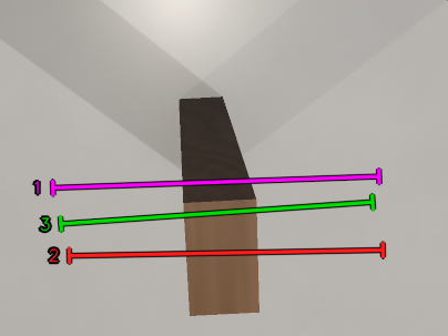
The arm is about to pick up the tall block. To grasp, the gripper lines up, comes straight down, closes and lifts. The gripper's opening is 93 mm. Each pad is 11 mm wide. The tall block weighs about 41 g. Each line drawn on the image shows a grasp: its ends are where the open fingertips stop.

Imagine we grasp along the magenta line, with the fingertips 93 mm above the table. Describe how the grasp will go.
It's held firmly, and lifts cleanly.
